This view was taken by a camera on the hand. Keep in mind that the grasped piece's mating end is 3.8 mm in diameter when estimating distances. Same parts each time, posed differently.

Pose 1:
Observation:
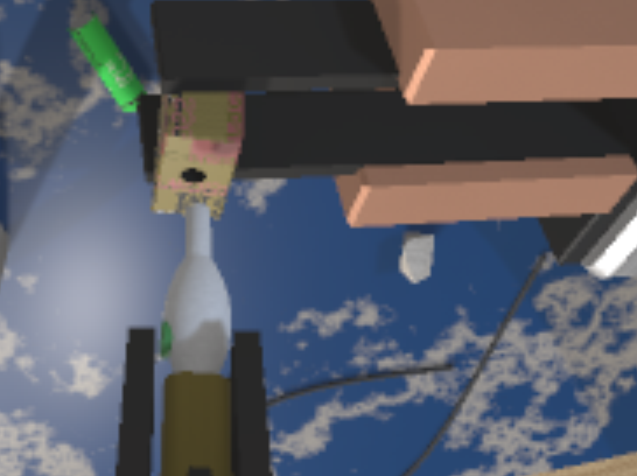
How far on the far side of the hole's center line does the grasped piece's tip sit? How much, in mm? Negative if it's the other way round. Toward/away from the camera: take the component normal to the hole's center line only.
-1.5

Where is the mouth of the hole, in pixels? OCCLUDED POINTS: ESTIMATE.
(193, 175)

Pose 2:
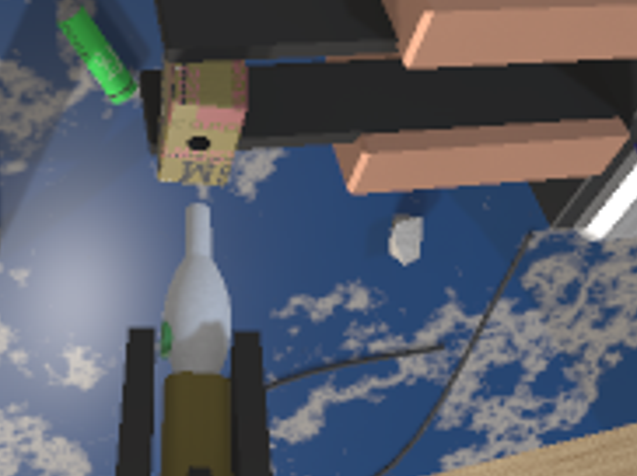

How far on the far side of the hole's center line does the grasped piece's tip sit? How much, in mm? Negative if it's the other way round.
0.0

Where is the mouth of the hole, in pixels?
(198, 143)

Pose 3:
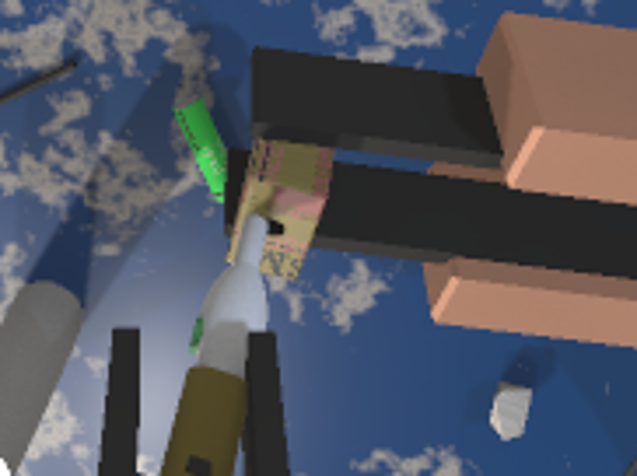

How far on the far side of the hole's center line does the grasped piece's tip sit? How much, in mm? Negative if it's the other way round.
-0.6

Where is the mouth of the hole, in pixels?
(272, 228)
